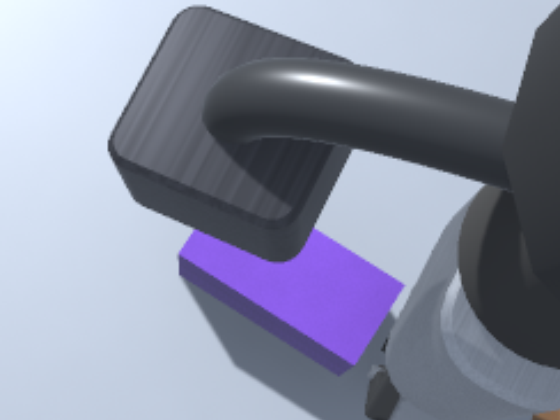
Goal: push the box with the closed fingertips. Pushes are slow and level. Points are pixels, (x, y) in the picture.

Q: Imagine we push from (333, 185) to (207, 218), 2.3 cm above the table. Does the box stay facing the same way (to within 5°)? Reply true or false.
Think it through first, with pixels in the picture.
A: In the picture, it goes mostly left.
The center of mass is at (286, 279). Projected to the push's height, it's at (288, 275).
The push's line passes above the center of mass.
Pushing left, above the center of mass, turns it counterclockwise.
Answer: false
